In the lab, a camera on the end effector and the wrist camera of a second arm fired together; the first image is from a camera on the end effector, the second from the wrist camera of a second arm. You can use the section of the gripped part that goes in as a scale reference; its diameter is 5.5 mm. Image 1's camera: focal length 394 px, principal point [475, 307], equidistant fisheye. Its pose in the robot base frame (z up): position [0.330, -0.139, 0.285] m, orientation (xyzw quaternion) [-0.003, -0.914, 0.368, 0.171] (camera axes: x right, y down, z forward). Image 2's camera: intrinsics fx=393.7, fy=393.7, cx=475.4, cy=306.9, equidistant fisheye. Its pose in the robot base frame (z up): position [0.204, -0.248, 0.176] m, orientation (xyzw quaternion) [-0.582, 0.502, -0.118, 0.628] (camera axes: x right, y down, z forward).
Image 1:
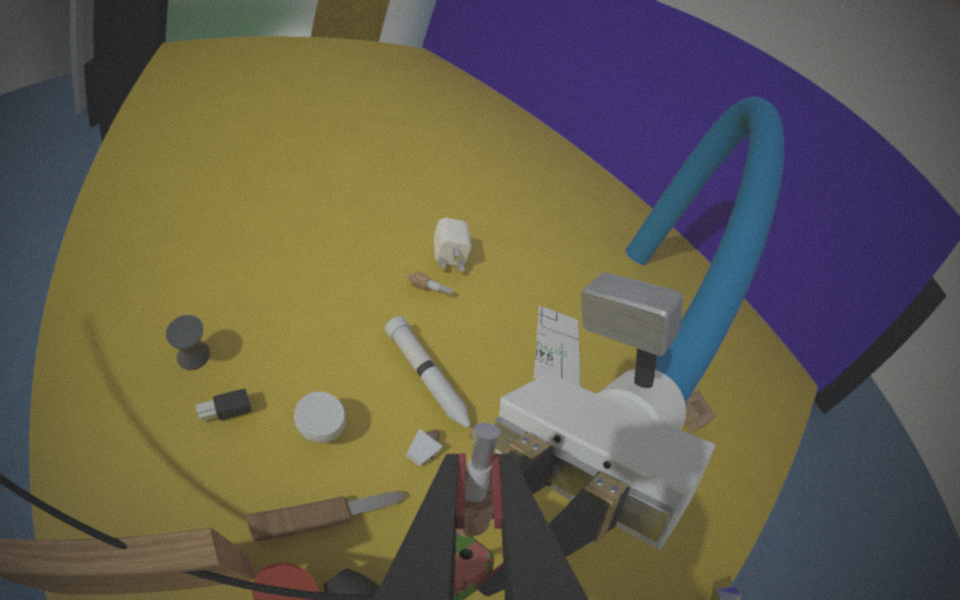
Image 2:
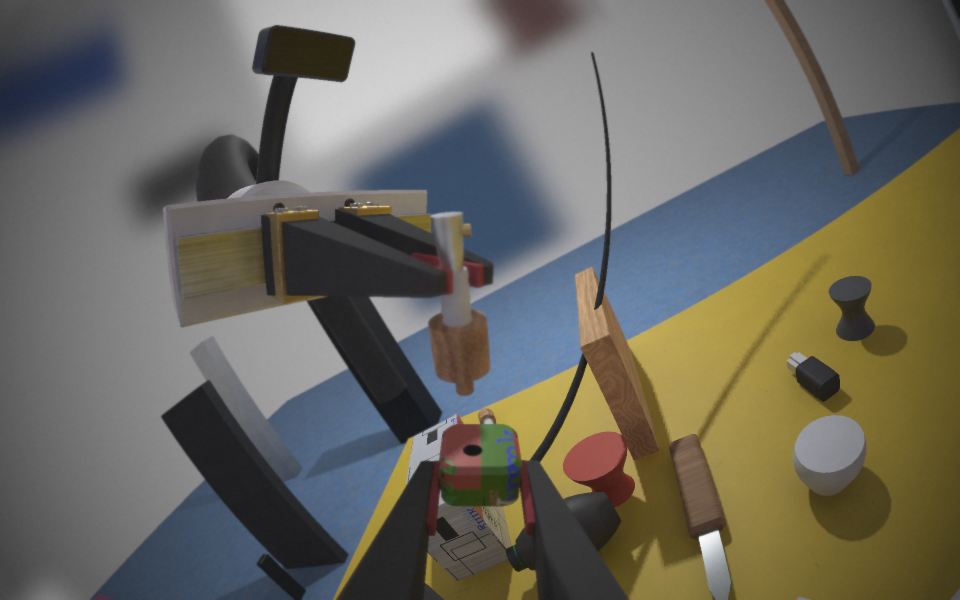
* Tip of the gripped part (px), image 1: [465, 532]
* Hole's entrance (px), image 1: [466, 554]
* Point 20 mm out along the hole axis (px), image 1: [467, 526]
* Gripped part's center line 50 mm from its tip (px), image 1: [485, 435]
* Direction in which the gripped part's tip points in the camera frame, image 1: [-0.14, 0.93, 0.34]
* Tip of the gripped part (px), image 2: [465, 391]
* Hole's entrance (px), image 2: [472, 450]
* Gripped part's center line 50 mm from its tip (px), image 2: [447, 222]
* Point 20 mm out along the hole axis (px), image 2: [472, 397]
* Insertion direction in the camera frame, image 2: [0.00, 0.95, 0.30]
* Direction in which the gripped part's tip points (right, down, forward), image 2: [0.08, 0.93, 0.36]
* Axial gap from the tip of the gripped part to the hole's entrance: 20 mm
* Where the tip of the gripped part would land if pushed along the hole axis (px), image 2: [466, 445]
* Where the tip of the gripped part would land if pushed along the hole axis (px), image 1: [465, 560]
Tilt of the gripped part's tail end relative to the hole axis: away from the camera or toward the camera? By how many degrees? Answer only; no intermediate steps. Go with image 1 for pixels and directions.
Toward, 1°
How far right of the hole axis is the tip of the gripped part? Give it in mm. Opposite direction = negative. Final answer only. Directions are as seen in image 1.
0
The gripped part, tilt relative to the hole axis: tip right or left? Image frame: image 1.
Left
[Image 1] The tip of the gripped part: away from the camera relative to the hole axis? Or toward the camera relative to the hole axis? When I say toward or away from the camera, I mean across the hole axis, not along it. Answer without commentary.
Toward
